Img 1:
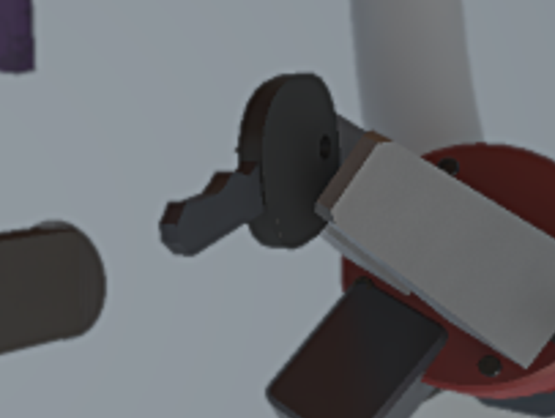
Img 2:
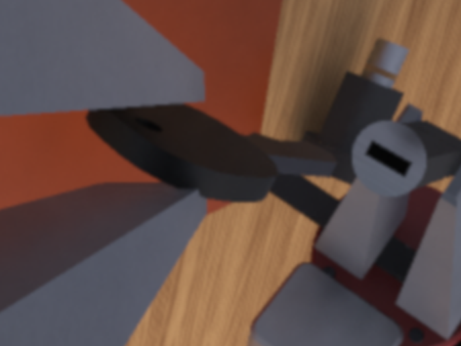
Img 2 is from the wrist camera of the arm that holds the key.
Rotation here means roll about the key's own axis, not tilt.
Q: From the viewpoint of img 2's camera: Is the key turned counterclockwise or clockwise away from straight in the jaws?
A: clockwise

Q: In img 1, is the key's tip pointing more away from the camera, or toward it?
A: toward

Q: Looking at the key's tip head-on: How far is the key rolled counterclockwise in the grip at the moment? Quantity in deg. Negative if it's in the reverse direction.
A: 27
